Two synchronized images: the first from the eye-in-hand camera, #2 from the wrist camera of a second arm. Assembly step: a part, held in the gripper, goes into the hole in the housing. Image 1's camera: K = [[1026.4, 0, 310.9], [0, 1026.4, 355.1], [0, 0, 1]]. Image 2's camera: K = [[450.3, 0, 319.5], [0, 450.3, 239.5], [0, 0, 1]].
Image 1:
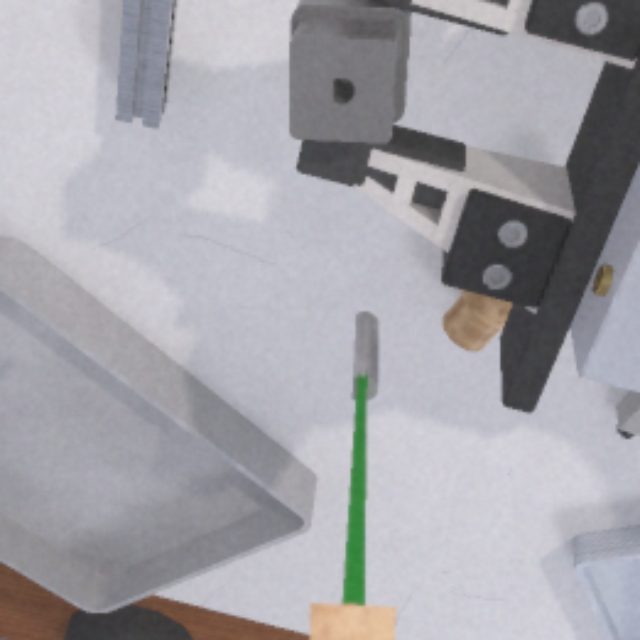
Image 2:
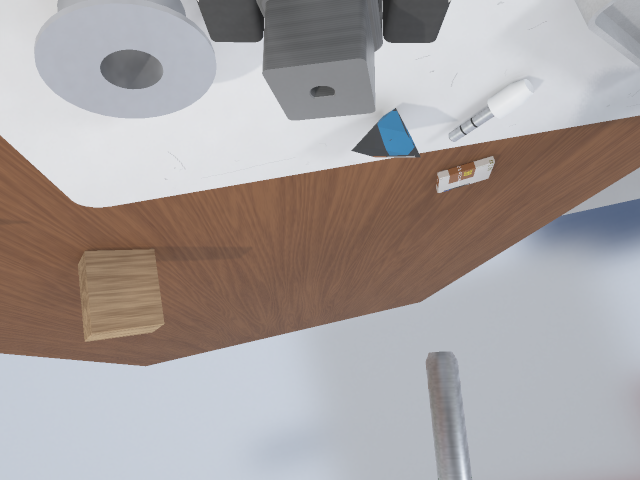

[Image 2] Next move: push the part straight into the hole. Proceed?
Not yet. Swing the part's rear end 3° to the left and 3° away from the viewer, pivoting on its tip. Shift the part 15.1 mm to the left and 8.2 mm away from the viewer. Then push it straight in.
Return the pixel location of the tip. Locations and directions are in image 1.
[364, 320]
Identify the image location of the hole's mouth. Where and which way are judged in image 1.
[341, 91]
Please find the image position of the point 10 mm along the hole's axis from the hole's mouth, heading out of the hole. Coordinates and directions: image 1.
[334, 113]
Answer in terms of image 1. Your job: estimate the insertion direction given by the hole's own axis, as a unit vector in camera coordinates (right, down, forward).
[0.11, -0.52, 0.84]
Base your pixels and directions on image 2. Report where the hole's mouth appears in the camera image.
[322, 93]
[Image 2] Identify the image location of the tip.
[440, 352]
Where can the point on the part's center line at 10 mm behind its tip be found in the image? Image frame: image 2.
[451, 445]
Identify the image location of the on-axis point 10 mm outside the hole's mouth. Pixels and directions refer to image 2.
[322, 152]
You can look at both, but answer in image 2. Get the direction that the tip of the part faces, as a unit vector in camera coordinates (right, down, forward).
[-0.04, -0.96, 0.29]
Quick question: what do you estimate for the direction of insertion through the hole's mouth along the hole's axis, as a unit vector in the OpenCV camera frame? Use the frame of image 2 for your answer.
[0.01, -0.97, 0.23]
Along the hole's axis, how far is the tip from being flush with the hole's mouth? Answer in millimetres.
39.4 mm
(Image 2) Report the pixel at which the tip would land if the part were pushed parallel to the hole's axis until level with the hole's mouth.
[425, 54]
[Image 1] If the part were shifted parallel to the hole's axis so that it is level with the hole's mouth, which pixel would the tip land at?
[382, 193]
